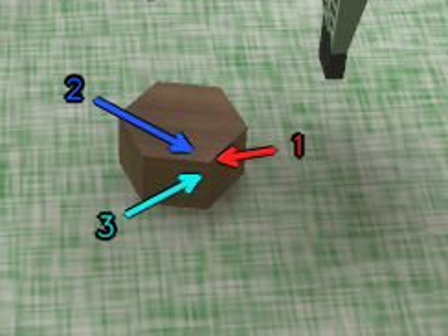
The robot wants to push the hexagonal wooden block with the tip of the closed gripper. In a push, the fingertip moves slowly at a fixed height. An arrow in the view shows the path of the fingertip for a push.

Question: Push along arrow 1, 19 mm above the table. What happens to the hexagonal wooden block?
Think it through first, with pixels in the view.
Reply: The push goes from [273, 150] to [220, 158].
In the view, it goes mostly left.
The center of mass is at [182, 144]. Projected to the push's height, it's at [182, 136].
The push's line passes below the center of mass.
Pushing left, below the center of mass, turns it clockwise.
Answer: It slides, and turns clockwise by about 15° (seen from above).
